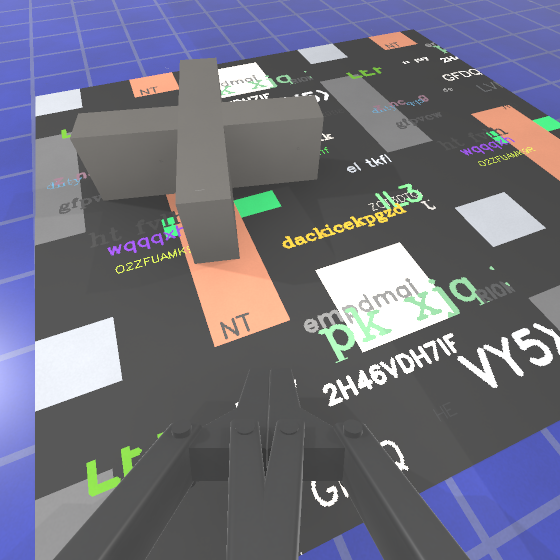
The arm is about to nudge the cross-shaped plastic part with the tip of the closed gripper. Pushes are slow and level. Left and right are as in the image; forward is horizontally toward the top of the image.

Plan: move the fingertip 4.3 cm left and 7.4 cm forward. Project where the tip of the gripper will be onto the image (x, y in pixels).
[175, 218]

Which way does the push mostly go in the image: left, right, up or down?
up

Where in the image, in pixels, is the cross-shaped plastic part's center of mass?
[206, 149]

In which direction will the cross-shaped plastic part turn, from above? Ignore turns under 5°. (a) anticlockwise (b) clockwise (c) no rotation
b
